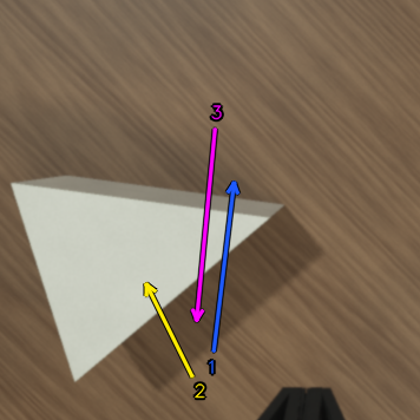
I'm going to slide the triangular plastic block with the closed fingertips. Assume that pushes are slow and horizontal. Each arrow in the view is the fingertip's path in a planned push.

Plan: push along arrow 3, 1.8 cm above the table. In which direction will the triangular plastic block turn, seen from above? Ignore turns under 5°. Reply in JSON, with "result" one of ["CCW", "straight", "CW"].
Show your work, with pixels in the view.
The push goes from [214, 129] to [196, 319].
In the view, it goes mostly down.
The center of mass is at [139, 250].
The push's line passes right of the center of mass.
Pushing down, right of the center of mass, turns it clockwise.
Answer: {"result": "CW"}
